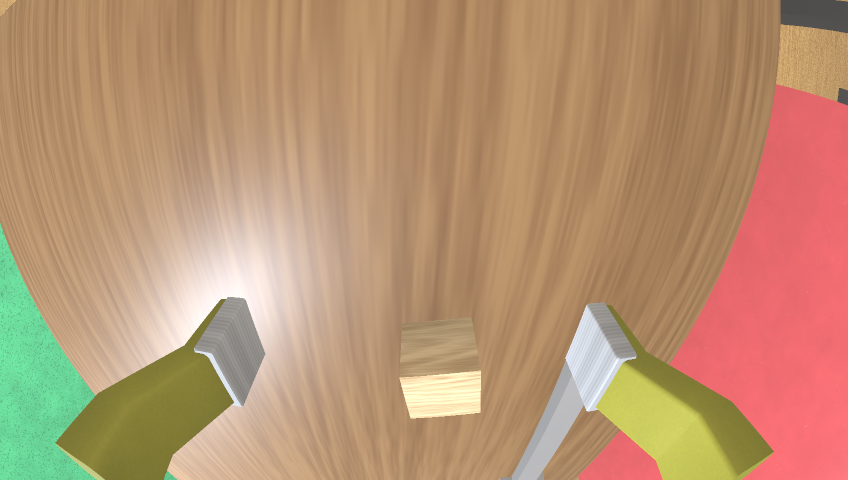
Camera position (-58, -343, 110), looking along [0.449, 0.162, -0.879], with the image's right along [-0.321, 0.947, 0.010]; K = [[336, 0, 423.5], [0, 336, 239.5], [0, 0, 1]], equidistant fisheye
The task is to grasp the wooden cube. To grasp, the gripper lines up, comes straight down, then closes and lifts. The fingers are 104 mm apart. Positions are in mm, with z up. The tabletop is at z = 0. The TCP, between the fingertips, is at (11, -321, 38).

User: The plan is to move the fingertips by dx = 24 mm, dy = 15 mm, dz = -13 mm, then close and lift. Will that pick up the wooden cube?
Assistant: Yes.

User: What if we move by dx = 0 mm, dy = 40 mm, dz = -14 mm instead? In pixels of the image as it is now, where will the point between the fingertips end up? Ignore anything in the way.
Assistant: (520, 331)

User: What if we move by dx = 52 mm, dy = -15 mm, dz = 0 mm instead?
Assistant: (339, 411)

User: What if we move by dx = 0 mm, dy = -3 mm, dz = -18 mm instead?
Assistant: (408, 298)
